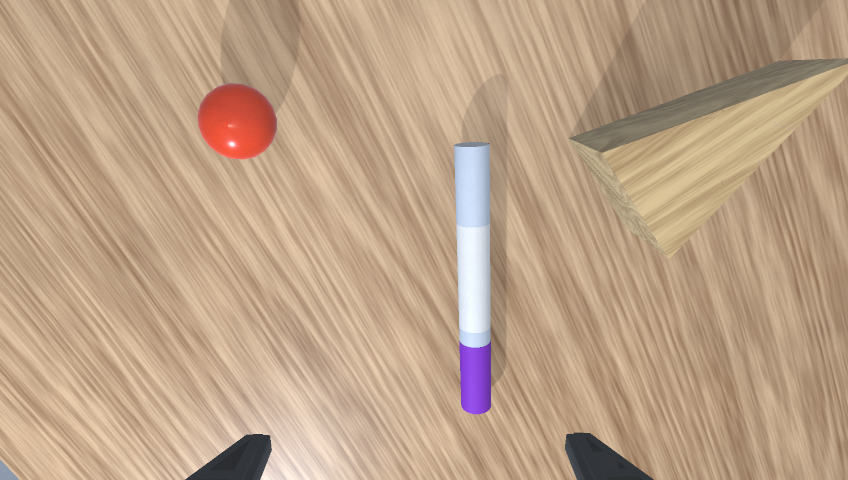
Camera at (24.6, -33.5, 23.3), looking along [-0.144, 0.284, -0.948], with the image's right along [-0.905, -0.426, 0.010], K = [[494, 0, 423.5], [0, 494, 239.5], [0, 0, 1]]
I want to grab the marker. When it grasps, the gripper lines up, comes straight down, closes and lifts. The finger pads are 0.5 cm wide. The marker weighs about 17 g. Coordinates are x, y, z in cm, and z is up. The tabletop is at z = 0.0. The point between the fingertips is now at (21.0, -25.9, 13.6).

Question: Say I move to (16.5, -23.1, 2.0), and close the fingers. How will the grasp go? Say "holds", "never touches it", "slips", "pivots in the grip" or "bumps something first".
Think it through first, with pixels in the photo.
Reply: Open fingertips: (406, 350) and (550, 349)
Their height above the table: 2.0 cm
Way in: clear.
Between the pads: nothing. They close 0.4 cm short of it.
Answer: never touches it
